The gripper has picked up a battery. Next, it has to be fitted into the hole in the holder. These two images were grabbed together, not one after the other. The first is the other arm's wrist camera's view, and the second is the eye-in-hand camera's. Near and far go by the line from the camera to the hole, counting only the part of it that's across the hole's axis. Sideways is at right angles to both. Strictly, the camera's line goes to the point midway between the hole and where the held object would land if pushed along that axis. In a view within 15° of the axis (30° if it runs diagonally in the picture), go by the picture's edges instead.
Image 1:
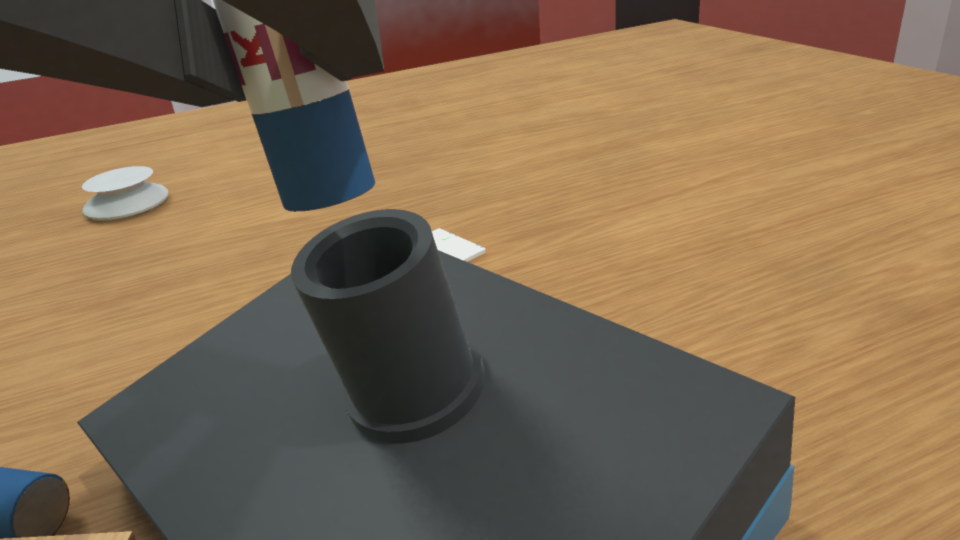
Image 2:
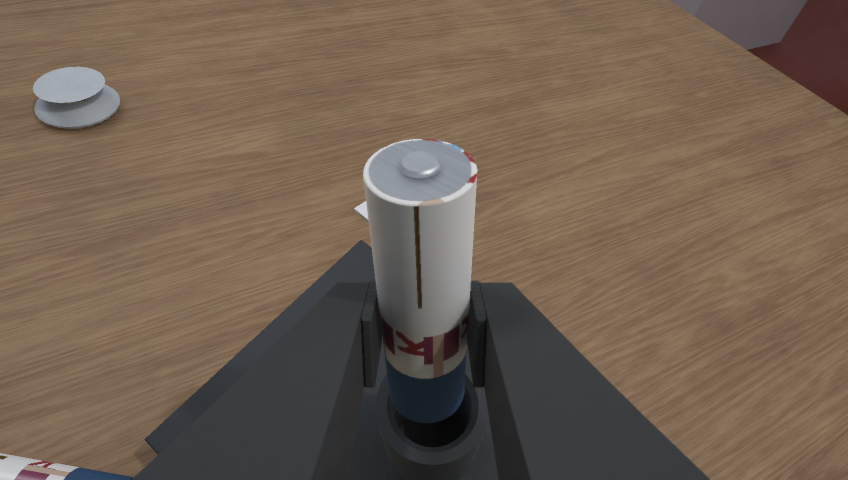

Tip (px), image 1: [330, 195]
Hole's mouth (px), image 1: [361, 250]
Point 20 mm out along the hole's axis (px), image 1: [327, 167]
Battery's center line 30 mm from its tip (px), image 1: [280, 37]
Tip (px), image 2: [426, 389]
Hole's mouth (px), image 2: [432, 404]
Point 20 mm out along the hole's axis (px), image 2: [433, 379]
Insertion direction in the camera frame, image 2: [0.00, 0.53, 0.85]
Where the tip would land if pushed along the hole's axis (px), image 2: [426, 405]
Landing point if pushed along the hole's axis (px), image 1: [353, 252]
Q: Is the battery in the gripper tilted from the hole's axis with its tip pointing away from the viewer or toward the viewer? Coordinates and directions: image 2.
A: Toward
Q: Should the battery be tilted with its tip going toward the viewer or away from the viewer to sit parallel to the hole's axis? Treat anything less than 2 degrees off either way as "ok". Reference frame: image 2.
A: Away
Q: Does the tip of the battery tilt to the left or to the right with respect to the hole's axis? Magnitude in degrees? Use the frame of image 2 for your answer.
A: Right, 1 degree
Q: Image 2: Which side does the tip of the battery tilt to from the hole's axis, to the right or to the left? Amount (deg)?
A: Right, 1 degree
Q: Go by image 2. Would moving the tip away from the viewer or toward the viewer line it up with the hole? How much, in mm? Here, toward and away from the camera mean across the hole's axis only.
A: Away, 0.4 mm
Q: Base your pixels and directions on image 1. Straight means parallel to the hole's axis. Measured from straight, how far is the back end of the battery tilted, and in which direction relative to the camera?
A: 13°, away from the camera
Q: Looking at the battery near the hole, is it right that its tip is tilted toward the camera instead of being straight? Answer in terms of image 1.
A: Yes
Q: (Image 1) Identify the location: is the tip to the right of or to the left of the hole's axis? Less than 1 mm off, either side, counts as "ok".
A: Left
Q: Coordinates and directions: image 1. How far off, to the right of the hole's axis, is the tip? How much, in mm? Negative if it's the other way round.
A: -1.6
